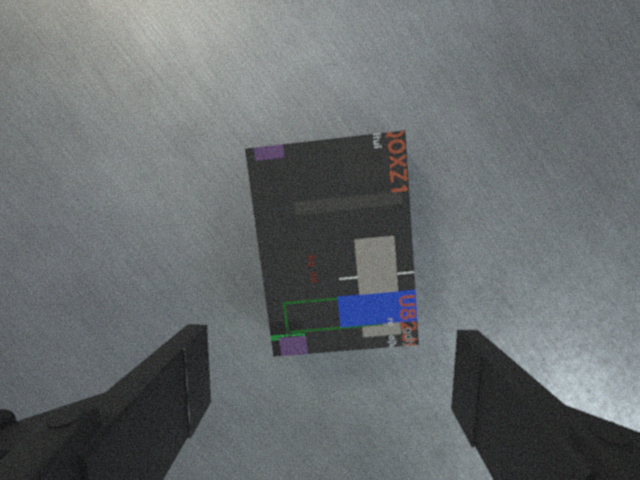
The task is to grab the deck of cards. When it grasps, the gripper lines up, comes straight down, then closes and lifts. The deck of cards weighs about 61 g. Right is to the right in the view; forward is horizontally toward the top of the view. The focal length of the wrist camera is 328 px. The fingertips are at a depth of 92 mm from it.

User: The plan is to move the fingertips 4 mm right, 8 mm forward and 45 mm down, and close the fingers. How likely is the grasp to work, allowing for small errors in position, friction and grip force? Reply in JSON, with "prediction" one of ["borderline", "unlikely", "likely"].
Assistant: {"prediction": "likely"}
